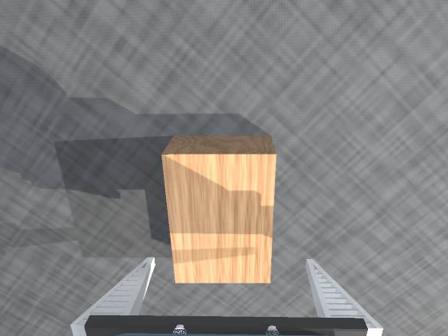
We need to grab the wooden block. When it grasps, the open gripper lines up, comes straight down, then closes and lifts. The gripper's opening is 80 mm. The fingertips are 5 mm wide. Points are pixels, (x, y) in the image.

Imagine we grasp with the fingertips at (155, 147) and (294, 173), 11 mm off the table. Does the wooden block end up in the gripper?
Yes
